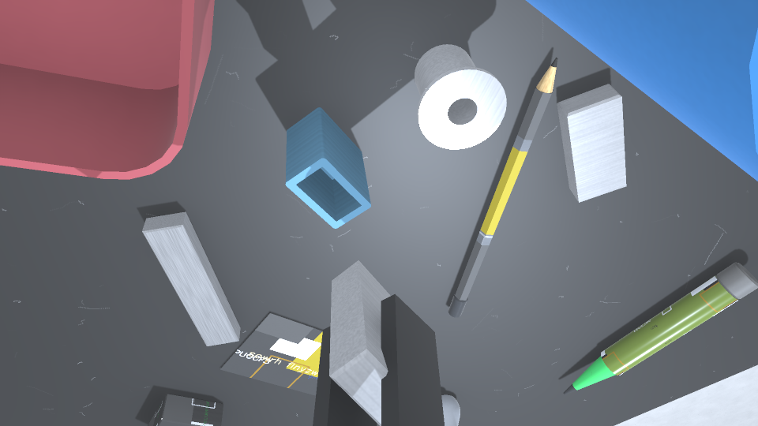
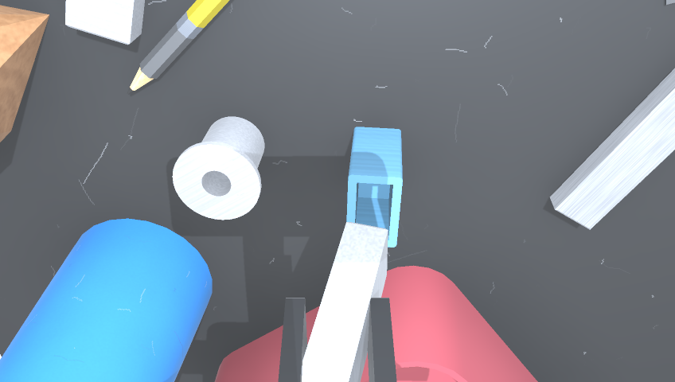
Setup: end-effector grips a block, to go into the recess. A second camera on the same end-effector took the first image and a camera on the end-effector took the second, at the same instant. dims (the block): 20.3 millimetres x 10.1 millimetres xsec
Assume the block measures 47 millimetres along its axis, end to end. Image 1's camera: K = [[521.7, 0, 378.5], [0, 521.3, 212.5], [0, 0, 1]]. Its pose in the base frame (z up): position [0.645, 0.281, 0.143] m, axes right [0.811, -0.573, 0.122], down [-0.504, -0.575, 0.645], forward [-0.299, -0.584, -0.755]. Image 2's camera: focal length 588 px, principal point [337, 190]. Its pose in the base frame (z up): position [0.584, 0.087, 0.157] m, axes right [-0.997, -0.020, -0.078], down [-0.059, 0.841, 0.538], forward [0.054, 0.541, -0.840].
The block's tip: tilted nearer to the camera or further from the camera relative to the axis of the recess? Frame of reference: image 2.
nearer

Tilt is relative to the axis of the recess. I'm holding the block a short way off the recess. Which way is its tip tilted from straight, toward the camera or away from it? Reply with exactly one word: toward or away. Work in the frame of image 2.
toward

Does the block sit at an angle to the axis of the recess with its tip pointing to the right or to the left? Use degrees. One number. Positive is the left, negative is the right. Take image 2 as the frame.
-11

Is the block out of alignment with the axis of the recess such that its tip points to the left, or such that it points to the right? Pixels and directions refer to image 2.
right

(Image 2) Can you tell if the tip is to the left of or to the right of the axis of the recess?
left

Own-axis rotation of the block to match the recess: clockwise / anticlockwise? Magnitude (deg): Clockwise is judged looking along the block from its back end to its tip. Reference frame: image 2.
clockwise, 1°

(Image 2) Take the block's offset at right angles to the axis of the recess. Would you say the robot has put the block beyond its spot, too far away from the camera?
No

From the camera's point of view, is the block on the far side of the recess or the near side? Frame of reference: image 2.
The near side

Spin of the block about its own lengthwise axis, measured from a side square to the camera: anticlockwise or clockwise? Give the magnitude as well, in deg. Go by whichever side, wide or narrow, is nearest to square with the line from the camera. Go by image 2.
anticlockwise, 9°
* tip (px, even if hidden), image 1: [366, 292]
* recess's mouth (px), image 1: [329, 195]
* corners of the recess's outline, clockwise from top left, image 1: [295, 184], [322, 166], [361, 205], [336, 221]
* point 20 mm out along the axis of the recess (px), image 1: [333, 236]
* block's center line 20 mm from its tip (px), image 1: [370, 328]
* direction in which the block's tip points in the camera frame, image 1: [-0.07, -0.32, 0.94]
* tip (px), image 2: [368, 246]
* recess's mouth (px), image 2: [373, 212]
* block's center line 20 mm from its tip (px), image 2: [348, 317]
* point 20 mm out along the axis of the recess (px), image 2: [371, 252]
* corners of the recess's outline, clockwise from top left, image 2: [356, 182], [393, 184], [388, 240], [354, 238]
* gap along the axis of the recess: 34.8 mm
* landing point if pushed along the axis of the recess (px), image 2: [372, 175]
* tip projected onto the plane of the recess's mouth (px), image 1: [356, 216]
